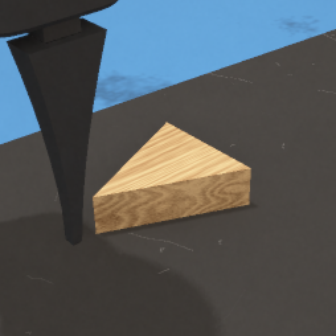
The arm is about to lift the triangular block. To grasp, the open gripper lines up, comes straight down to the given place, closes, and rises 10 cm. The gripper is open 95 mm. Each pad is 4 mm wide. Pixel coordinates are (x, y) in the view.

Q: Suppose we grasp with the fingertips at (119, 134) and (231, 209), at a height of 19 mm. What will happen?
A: It's held firmly, and lifts cleanly.
